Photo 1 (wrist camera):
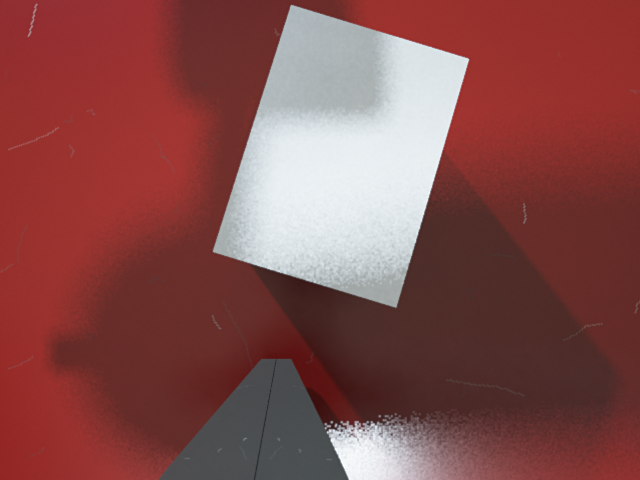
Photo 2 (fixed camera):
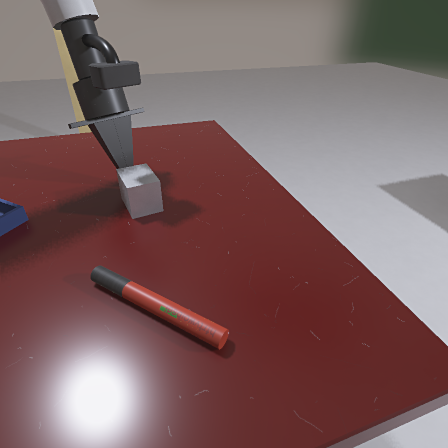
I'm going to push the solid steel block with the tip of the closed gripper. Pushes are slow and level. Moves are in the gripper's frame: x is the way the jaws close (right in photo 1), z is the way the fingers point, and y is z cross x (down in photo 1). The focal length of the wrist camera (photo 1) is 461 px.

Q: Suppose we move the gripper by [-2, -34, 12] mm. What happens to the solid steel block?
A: It slides, and turns clockwise by about 10° (seen from above).
